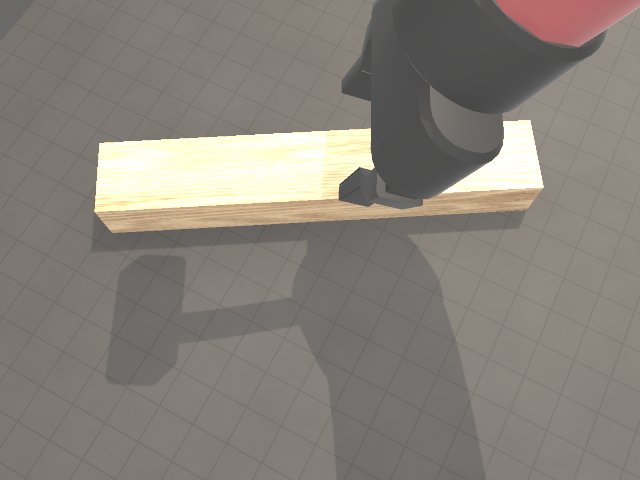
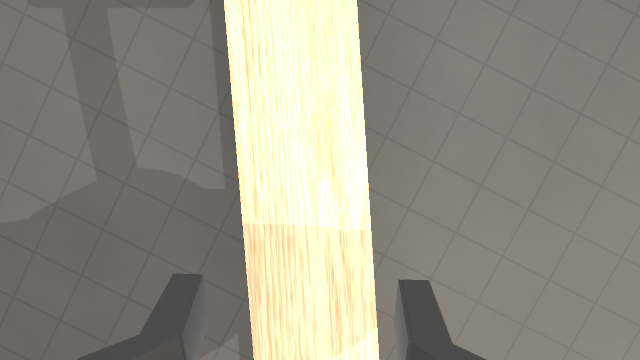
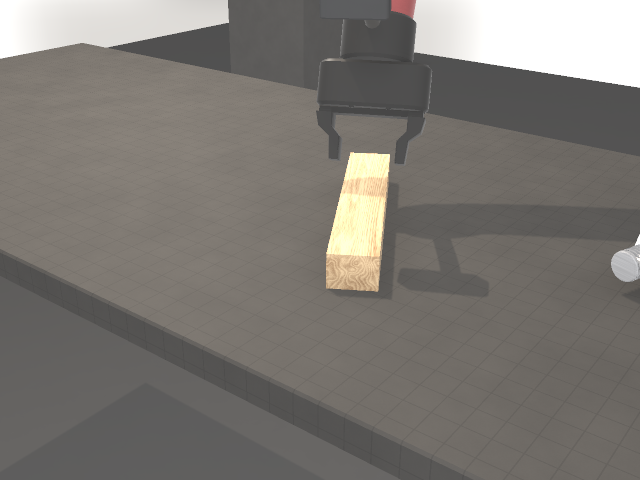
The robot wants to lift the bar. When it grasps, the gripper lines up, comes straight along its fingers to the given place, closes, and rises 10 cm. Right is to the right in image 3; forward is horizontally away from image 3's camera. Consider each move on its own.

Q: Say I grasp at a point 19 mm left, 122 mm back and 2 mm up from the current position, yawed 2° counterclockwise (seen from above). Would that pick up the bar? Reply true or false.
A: false

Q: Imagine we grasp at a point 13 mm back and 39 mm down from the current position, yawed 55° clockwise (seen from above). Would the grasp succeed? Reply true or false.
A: false

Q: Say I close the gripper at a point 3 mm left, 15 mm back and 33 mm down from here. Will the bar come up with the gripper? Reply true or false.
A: true

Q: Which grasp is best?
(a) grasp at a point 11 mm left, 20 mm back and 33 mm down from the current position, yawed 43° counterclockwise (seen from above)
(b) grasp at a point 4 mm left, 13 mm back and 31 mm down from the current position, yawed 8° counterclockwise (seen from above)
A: (b)

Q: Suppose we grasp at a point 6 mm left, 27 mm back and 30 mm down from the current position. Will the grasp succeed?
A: Yes.

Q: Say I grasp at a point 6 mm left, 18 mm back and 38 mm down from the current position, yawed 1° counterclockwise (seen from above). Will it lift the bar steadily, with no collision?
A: Yes.
